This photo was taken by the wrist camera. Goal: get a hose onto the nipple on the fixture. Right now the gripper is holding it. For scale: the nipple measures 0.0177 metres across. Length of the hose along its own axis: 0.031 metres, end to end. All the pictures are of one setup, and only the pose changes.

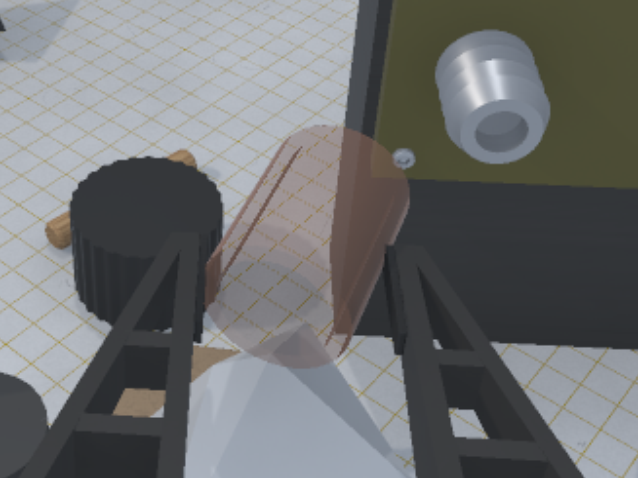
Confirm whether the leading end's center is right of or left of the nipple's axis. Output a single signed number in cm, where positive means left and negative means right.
+2.73

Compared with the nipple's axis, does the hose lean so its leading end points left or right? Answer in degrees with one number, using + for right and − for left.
+20.1

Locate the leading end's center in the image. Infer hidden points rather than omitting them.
[340, 183]

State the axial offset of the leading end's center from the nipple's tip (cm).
1.21 cm

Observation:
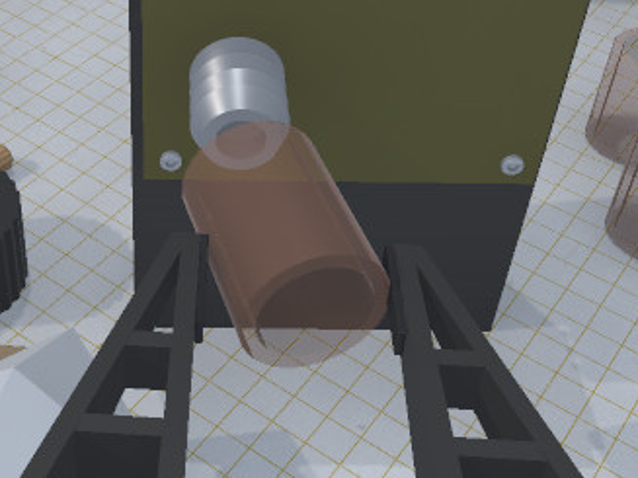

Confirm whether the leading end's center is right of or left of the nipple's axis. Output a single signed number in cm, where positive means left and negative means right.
-0.10

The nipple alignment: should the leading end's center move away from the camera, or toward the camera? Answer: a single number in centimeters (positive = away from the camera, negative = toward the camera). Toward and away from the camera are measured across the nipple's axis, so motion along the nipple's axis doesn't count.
+0.13

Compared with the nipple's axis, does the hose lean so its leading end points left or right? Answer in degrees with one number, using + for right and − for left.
-15.2

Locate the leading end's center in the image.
[249, 176]

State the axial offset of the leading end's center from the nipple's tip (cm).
1.08 cm

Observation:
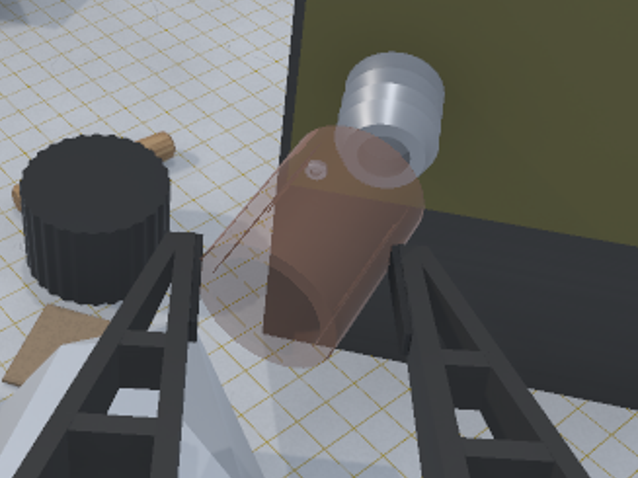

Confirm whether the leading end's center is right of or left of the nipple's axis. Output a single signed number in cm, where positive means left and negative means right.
+0.34

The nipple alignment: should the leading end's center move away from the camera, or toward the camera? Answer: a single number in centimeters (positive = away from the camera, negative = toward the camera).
+0.01

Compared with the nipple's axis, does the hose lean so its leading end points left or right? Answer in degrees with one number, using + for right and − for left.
+18.6

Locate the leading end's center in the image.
[357, 184]

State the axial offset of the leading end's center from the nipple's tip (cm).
0.82 cm

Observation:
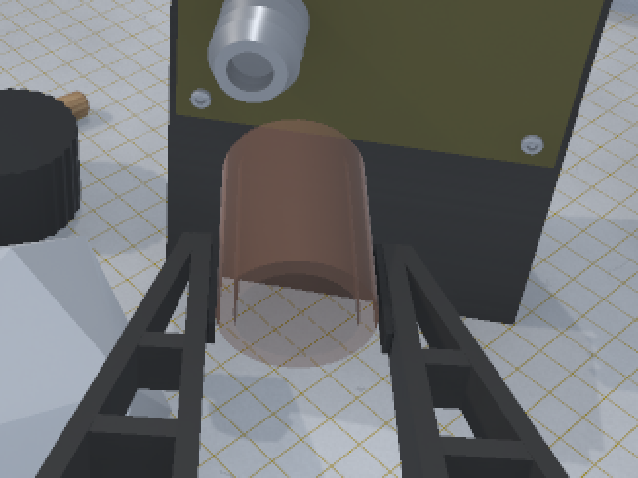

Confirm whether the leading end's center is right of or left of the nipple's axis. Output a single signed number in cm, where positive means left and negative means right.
-1.14

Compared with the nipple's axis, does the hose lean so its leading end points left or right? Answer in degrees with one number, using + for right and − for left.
-8.5

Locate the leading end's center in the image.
[293, 172]

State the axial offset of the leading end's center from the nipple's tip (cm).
2.56 cm

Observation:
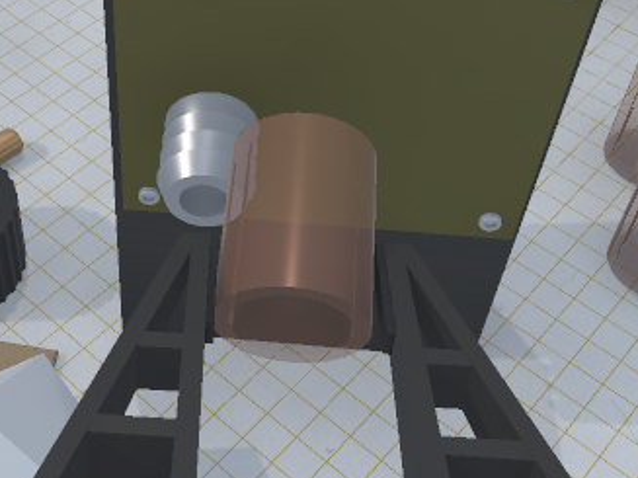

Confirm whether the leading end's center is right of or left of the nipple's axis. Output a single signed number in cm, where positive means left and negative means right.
-1.63

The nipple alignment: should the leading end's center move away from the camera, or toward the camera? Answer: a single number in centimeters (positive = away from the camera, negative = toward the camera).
+1.59

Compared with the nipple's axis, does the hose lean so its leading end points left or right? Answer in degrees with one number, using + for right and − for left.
+2.0

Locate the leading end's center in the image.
[304, 156]

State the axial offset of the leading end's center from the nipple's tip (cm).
0.25 cm

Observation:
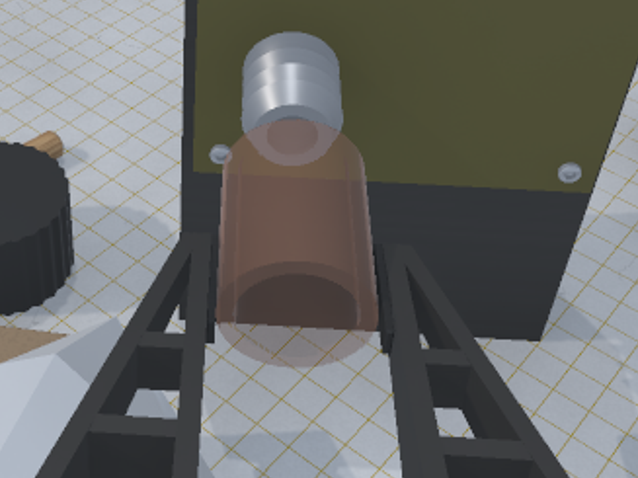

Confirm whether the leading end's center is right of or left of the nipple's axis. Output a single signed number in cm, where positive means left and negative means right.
0.00

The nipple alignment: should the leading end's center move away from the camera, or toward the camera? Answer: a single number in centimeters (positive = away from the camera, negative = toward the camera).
0.00

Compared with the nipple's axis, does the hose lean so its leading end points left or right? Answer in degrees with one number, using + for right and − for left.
0.0

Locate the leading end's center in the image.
[293, 172]

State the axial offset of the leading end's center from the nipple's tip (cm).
0.94 cm

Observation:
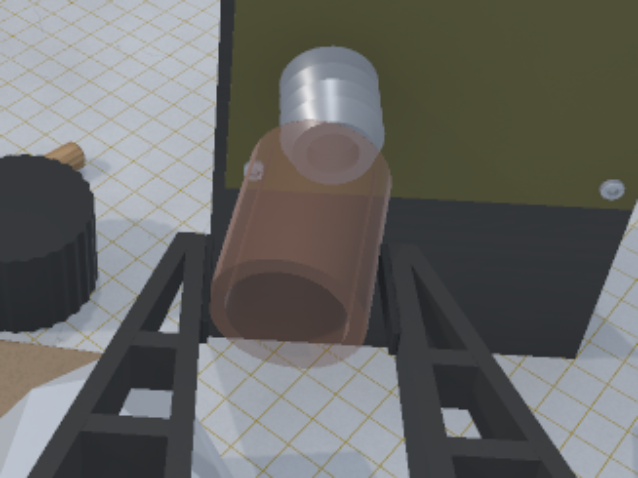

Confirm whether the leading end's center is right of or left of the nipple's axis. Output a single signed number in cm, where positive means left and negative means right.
+0.24

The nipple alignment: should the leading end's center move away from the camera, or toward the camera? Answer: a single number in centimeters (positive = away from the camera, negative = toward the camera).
-0.04

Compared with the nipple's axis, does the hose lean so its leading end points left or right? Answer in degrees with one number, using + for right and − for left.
+11.0

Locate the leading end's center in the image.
[319, 174]

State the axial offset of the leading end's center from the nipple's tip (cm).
0.44 cm
